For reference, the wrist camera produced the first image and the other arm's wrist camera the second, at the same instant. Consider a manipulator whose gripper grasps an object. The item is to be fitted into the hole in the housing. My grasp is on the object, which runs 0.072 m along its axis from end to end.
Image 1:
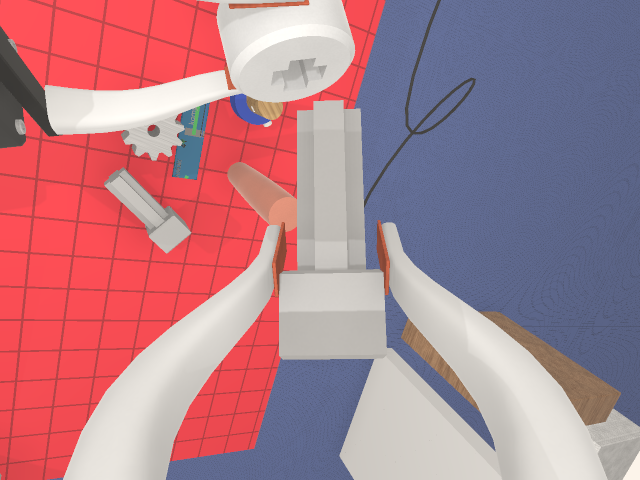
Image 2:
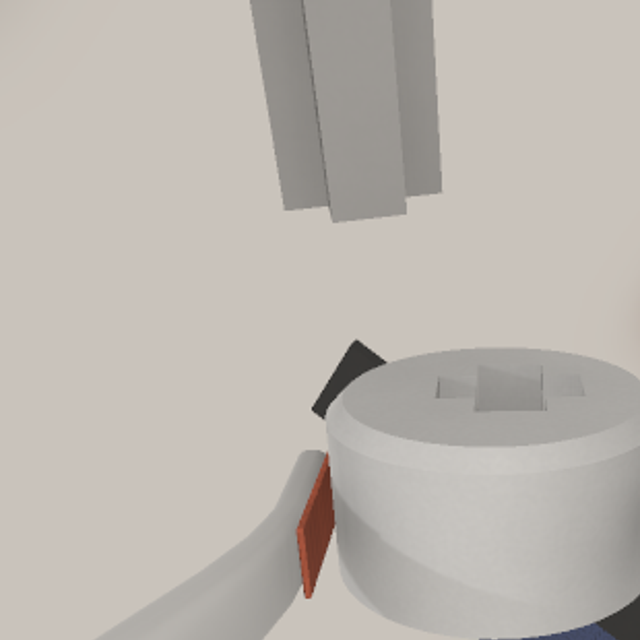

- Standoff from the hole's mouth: 25.6 mm
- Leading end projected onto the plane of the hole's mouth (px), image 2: [373, 386]
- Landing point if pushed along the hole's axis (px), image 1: [308, 43]
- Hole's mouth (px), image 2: [509, 386]
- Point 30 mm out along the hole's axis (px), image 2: [508, 148]
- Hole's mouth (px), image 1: [298, 75]

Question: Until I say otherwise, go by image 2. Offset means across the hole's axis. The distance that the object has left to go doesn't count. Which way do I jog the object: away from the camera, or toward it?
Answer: toward

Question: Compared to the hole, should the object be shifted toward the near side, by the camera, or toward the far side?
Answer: Toward the near side, 1.7 mm.
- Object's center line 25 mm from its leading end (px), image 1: [330, 193]

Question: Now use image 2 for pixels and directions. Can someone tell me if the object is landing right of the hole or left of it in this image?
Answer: It's landing left of it.

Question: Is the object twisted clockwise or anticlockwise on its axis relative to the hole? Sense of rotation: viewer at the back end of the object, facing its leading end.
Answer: Anticlockwise
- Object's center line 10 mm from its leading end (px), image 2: [350, 104]
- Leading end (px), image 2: [359, 188]

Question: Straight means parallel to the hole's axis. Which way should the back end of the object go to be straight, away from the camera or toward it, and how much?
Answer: Away from the camera, 14 degrees.

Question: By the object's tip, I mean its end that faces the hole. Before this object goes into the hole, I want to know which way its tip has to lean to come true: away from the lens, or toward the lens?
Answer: Toward the lens
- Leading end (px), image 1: [329, 116]

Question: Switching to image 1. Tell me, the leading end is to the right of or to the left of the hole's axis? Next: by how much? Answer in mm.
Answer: 6.2 mm right

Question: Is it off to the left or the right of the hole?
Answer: right
